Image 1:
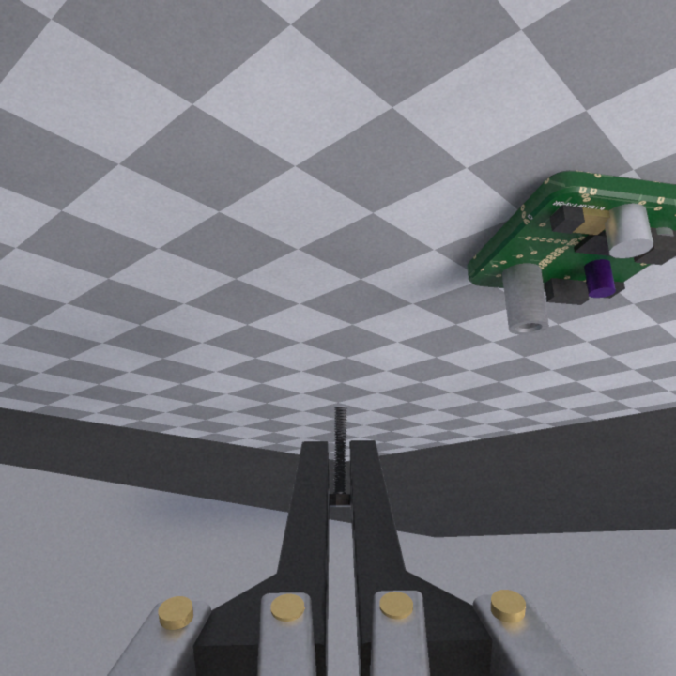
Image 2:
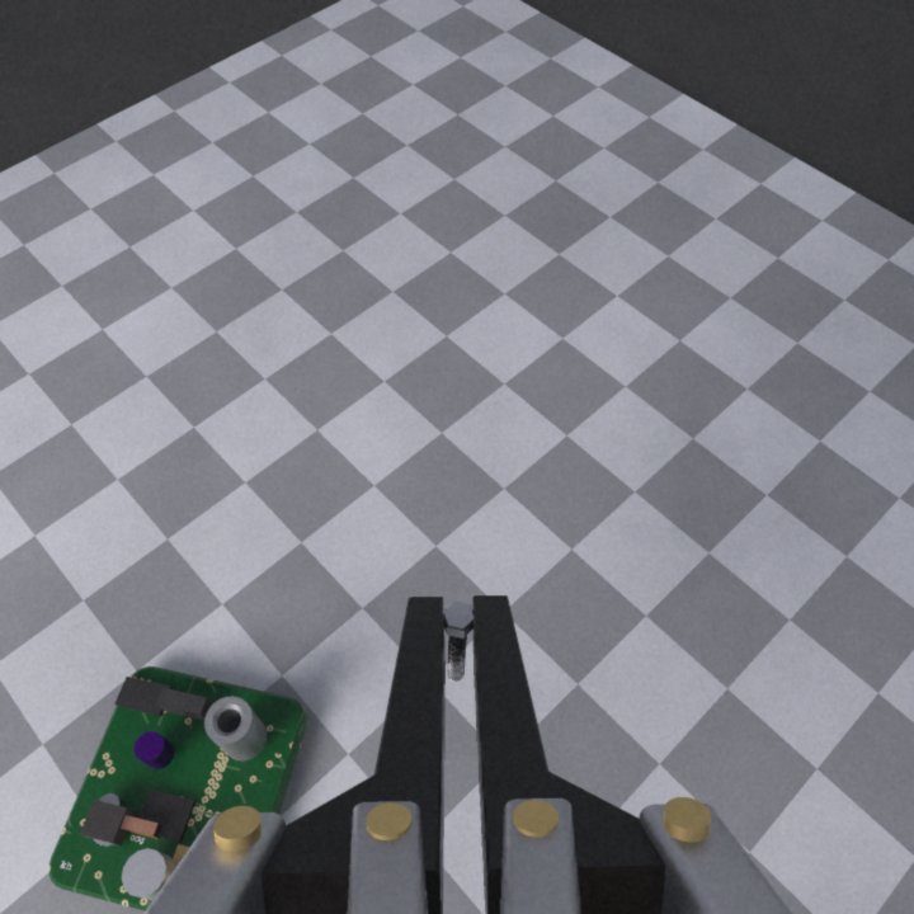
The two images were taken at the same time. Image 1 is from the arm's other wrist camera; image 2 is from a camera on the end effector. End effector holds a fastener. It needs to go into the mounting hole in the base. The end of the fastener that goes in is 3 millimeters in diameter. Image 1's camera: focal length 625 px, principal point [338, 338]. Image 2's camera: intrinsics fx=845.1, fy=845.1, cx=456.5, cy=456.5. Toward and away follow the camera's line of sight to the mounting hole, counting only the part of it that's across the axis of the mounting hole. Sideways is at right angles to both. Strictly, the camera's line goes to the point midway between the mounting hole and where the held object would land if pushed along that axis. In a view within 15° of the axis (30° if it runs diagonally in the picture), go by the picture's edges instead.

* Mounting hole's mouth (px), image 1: [528, 327]
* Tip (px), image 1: [340, 406]
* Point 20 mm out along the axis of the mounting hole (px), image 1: [540, 414]
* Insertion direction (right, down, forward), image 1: [-0.02, -0.94, 0.35]
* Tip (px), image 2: [455, 673]
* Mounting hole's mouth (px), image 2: [228, 719]
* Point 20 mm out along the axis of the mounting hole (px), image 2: [199, 688]
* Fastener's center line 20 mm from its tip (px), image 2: [458, 619]
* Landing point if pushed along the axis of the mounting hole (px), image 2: [456, 701]
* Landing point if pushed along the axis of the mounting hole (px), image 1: [339, 335]
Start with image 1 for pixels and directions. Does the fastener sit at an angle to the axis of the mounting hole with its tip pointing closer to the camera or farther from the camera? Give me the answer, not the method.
Closer
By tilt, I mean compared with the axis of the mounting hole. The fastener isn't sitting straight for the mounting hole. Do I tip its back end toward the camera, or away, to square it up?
Toward
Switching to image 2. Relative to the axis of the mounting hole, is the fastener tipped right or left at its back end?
Right
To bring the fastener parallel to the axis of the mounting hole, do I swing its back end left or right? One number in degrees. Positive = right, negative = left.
-4.8
